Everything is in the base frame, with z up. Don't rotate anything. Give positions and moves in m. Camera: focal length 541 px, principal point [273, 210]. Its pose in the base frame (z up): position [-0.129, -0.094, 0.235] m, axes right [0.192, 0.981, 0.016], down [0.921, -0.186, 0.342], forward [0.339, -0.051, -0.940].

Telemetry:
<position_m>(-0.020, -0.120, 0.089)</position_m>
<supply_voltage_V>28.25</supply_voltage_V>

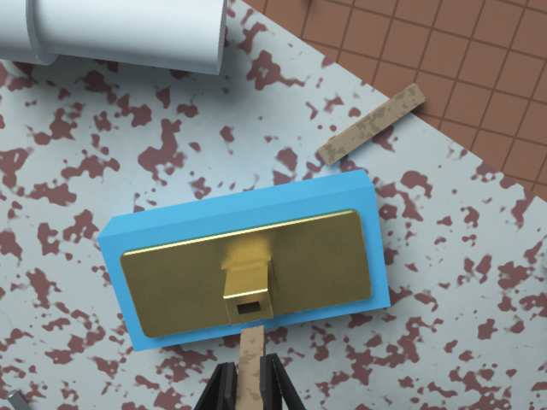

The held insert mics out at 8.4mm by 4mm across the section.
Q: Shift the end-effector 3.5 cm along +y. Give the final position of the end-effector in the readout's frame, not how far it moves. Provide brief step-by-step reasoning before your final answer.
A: Now at (-0.020, -0.120, 0.089)
Move by (0.000, 0.035, 0.000)
x: -0.020 + 0.000 = -0.020
y: -0.120 + 0.035 = -0.085
z: 0.089 + 0.000 = 0.089
Answer: (-0.020, -0.085, 0.089)

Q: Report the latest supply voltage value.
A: 28.25 V

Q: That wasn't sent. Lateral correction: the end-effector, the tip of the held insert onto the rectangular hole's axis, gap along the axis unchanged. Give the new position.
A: (-0.025, -0.121, 0.089)
